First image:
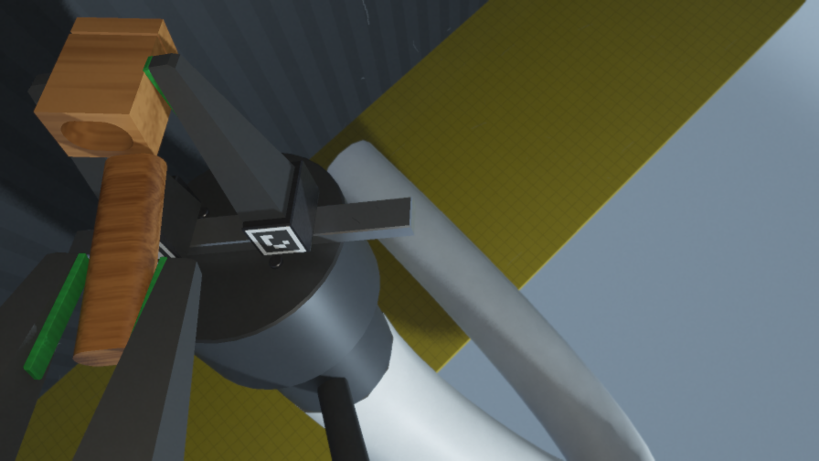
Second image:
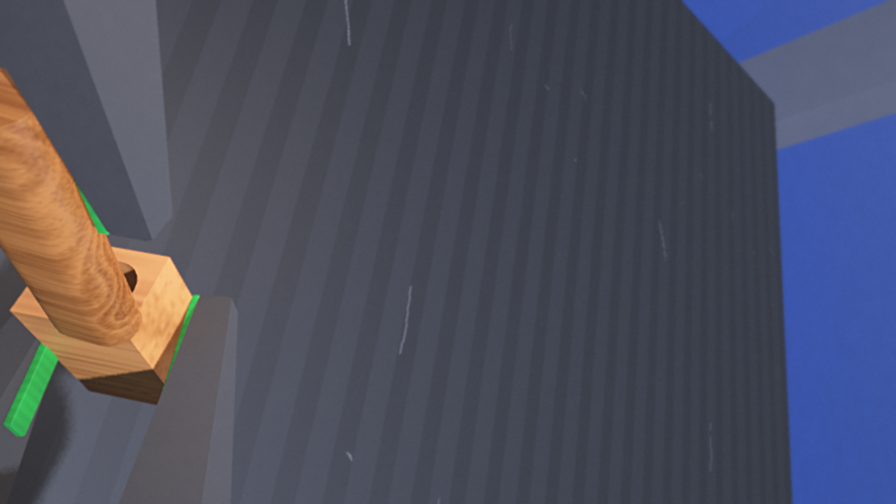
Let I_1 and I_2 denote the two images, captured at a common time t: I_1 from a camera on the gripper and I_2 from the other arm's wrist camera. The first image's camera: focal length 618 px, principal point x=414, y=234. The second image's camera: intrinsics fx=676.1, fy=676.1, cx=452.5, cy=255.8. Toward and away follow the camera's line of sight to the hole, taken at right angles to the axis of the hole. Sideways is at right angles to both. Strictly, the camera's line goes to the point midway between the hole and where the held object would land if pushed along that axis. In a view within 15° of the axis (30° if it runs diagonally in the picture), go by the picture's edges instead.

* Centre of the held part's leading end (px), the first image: x=136, y=165
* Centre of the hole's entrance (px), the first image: x=97, y=136
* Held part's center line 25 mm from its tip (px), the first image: x=125, y=248
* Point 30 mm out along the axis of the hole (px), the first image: x=58, y=238
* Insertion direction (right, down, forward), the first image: [0.04, -0.86, 0.51]
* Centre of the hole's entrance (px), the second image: x=91, y=283
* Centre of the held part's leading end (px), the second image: x=97, y=318
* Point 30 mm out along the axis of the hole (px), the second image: x=7, y=172
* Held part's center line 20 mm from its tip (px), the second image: x=62, y=254
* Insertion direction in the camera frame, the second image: [0.01, 0.61, 0.80]
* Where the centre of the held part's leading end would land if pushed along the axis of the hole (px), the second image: x=104, y=326
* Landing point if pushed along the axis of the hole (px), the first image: x=138, y=157
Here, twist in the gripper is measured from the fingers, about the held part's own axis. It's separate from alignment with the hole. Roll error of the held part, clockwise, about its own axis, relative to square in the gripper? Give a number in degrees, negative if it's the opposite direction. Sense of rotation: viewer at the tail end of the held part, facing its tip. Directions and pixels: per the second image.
0
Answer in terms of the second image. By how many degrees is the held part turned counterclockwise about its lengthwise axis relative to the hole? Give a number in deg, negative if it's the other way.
-1
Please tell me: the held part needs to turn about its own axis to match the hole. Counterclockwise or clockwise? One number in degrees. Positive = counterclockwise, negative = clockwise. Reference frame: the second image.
1
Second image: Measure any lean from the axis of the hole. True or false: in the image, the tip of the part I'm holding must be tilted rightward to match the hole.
True
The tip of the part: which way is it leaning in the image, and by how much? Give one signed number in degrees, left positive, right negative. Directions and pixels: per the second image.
5°
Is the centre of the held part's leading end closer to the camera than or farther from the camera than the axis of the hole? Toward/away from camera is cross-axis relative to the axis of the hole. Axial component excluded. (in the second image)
Closer
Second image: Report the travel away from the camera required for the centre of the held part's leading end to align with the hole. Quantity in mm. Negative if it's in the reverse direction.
10.7
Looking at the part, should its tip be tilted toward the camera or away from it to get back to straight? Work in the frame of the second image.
toward
